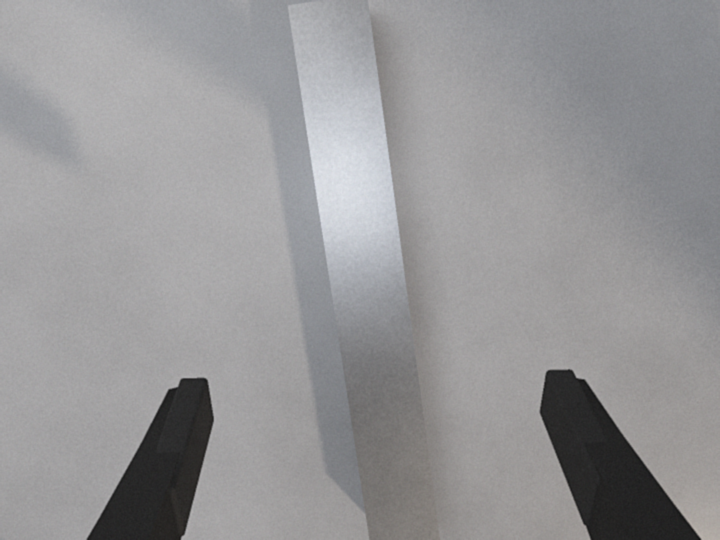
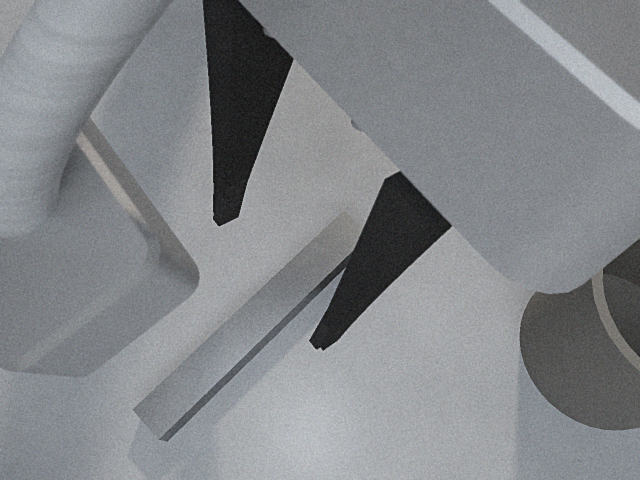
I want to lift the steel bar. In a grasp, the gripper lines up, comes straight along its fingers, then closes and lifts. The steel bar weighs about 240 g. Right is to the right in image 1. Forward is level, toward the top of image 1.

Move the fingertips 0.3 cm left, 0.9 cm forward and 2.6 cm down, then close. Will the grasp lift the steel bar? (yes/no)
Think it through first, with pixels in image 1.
Open fingertips: (221, 314) and (493, 308)
Their height above the table: 2.3 cm
Way in: clear.
Between the pads: nothing. They close 0.8 cm short of it.
Answer: no
